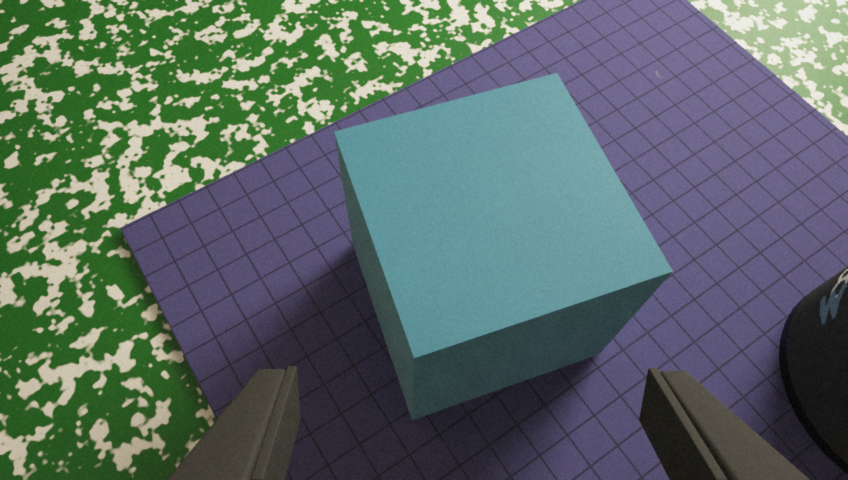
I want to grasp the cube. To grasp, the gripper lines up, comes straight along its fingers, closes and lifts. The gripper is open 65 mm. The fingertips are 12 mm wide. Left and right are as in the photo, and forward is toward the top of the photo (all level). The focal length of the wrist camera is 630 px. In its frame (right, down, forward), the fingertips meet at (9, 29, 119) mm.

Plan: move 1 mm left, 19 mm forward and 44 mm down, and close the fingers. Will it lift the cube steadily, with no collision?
No

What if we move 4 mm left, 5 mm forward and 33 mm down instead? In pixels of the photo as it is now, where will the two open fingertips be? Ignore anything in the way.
(305, 405) and (576, 406)

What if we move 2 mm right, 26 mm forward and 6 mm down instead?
(326, 277) and (625, 279)
